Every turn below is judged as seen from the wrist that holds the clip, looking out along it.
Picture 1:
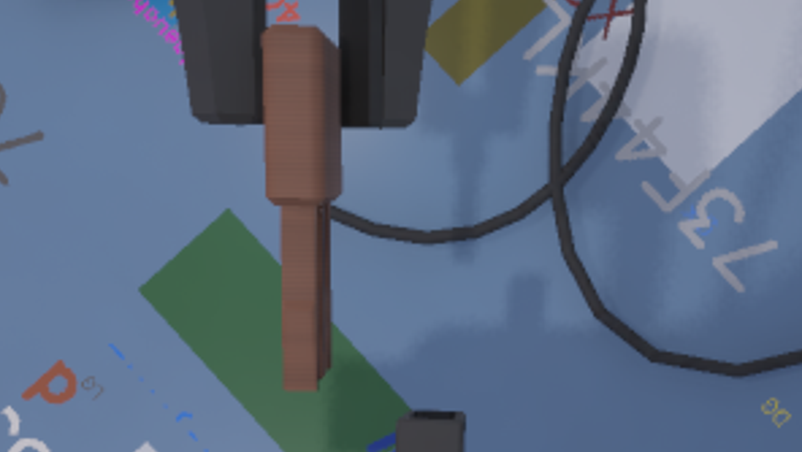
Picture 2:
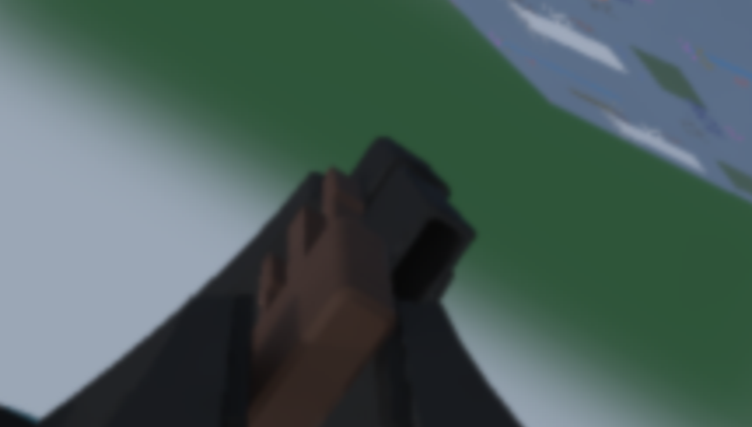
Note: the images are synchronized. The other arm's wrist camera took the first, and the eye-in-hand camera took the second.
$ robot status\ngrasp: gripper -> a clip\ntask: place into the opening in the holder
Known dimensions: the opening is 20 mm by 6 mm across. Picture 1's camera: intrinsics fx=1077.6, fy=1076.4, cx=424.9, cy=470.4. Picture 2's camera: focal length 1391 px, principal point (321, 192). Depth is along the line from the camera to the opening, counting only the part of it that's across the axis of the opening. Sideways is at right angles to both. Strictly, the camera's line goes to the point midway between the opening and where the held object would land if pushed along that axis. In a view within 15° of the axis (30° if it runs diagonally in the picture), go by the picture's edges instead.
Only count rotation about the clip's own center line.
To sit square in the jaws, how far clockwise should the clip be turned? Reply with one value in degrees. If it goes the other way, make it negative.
-31
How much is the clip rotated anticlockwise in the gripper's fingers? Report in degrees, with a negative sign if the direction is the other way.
-31
